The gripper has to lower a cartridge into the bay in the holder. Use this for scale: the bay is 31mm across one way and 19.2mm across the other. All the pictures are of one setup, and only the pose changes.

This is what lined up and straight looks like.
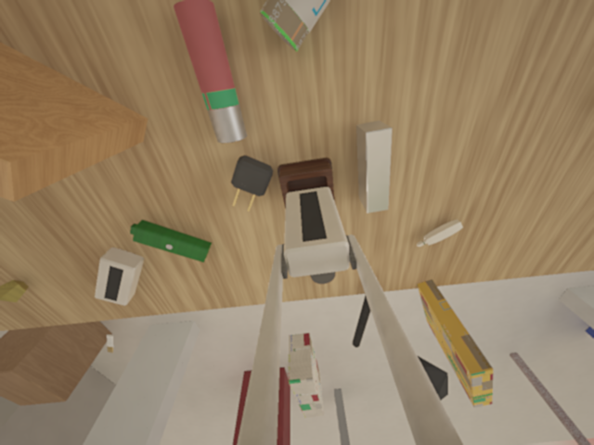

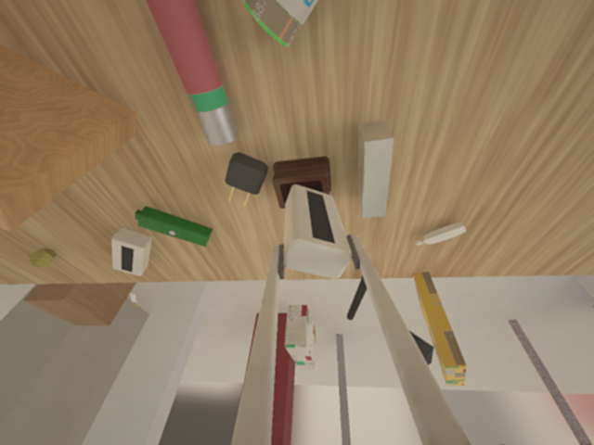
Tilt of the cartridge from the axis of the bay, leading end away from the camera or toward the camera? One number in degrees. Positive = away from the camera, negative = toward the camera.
12
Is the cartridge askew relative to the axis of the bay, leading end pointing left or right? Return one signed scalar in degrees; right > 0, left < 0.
-4
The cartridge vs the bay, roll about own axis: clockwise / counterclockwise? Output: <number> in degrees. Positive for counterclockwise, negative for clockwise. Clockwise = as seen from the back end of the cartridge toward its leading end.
-28
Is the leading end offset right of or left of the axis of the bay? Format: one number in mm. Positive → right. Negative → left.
6
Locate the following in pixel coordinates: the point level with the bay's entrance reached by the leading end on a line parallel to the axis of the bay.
(309, 191)

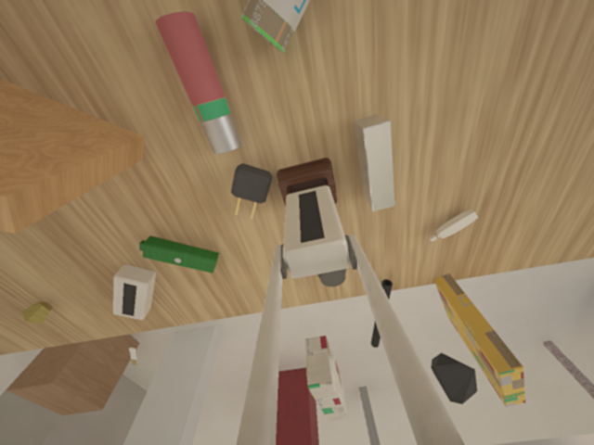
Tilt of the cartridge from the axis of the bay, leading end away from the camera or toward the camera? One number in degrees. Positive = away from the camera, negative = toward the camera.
0
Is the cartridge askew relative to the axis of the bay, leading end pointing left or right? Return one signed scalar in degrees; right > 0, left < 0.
0
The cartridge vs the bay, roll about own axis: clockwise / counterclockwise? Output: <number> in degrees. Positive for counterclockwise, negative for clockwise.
0
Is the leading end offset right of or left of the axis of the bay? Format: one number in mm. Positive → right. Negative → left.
0
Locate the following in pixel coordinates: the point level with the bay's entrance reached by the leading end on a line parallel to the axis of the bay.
(308, 193)

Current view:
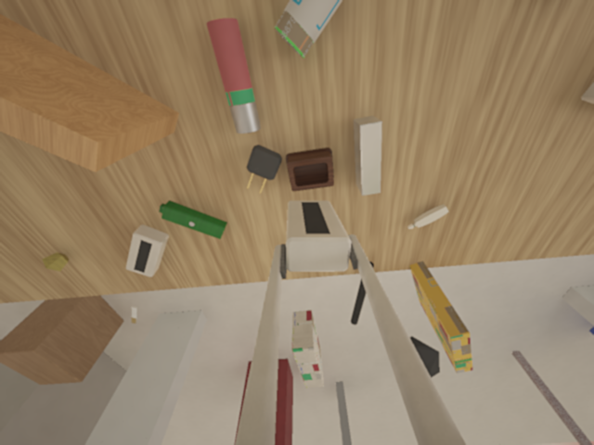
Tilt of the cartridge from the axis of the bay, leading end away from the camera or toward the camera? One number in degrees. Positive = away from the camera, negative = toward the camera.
11
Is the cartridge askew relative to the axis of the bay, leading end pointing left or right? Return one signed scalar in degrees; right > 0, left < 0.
-3
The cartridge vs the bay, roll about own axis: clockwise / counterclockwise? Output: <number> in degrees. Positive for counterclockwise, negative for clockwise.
-10
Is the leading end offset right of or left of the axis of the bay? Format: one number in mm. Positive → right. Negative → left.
-5
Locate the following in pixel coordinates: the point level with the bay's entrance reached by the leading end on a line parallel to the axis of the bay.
(306, 181)

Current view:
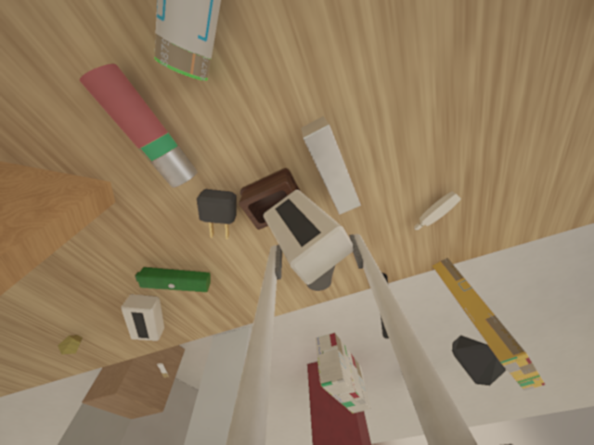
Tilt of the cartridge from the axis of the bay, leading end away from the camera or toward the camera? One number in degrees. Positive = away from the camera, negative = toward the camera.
11
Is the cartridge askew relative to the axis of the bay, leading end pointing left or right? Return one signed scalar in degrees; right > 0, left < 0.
-16
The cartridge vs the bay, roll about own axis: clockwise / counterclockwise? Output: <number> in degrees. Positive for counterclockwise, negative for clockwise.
5
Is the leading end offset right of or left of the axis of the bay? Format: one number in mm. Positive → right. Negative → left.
11
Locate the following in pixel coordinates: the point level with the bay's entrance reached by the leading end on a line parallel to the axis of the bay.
(286, 203)

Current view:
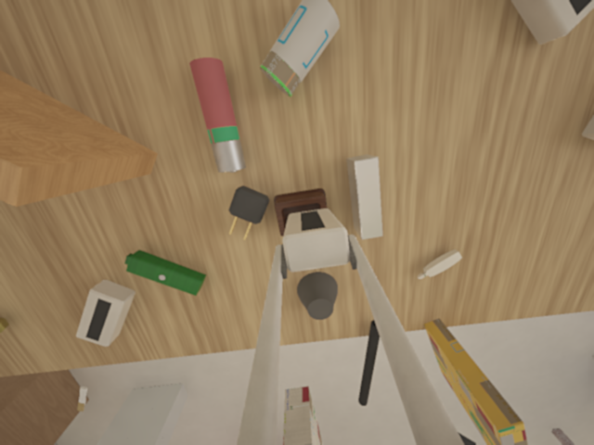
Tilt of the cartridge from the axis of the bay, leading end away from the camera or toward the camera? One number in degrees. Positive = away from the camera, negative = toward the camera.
8
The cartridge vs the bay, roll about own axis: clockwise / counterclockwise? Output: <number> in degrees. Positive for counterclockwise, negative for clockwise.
0
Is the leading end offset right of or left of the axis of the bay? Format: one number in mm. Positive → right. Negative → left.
5
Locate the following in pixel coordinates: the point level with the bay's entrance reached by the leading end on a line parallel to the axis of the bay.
(309, 217)

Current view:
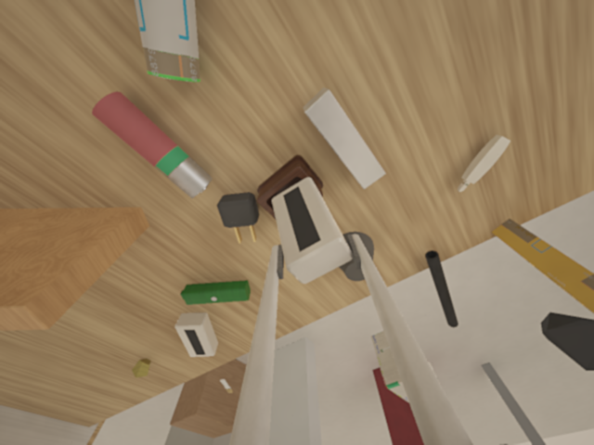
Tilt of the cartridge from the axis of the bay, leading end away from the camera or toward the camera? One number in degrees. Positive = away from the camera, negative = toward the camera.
-6
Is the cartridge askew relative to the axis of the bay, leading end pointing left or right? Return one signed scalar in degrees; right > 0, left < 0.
-11
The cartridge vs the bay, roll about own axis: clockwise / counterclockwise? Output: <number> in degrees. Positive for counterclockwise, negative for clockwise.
-10
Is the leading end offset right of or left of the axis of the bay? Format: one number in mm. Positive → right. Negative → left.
4
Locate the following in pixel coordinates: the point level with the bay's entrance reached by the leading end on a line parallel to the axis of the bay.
(296, 194)

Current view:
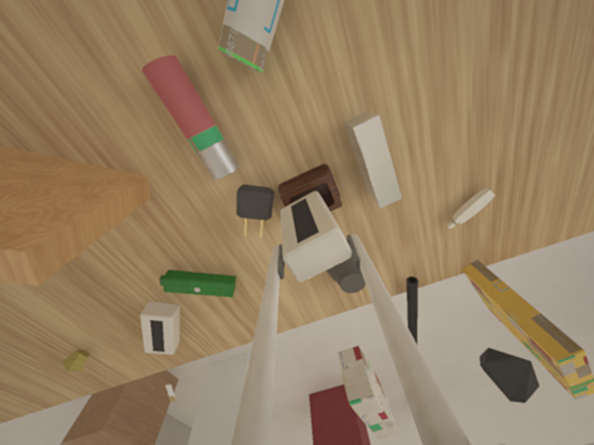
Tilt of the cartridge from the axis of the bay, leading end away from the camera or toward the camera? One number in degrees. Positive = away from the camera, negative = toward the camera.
4
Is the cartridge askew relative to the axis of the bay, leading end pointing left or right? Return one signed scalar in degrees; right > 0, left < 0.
-3
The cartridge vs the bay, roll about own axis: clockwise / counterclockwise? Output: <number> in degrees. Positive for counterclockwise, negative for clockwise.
4
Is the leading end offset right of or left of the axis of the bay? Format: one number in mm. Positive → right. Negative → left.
-7
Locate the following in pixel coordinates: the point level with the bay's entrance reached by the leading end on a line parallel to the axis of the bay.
(302, 206)
